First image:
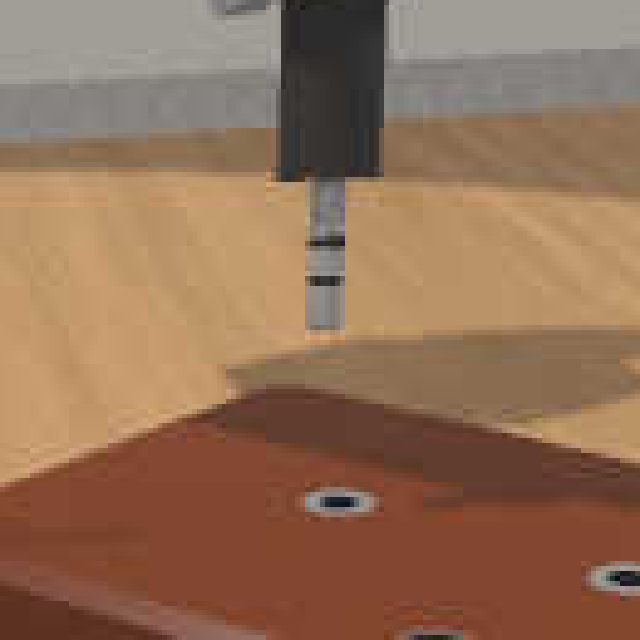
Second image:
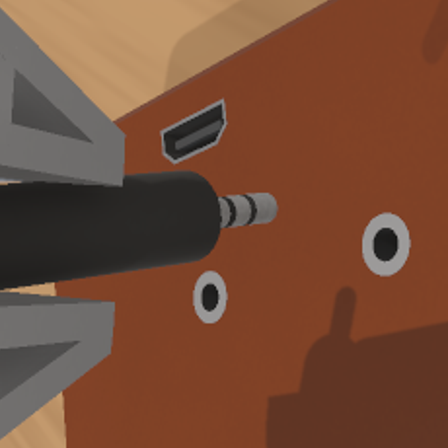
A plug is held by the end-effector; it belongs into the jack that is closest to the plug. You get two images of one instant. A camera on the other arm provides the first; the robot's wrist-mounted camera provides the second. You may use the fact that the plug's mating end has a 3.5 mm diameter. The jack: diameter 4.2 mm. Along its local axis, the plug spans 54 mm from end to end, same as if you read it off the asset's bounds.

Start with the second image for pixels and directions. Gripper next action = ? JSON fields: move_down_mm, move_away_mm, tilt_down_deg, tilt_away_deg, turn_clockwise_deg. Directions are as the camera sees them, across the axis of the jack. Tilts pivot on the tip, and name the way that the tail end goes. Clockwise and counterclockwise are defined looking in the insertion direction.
{"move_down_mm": 3.3, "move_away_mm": -0.5, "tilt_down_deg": -7, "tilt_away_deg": 11, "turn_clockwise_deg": 0}
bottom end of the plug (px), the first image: (323, 329)
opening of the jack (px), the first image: (339, 503)
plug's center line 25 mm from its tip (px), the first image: (332, 58)
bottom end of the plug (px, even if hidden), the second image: (267, 207)
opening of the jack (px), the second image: (385, 244)
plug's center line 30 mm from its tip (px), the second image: (77, 228)
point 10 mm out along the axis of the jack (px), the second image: (324, 239)
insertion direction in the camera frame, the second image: [0.89, 0.06, 0.46]
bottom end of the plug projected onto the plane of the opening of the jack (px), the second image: (385, 217)
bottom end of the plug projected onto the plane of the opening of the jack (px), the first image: (315, 510)

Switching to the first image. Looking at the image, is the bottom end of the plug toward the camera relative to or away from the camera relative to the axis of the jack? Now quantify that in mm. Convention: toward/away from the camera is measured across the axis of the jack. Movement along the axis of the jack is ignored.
toward, 2 mm

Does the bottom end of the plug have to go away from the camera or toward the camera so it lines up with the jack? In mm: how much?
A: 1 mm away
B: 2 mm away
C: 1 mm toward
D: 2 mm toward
B
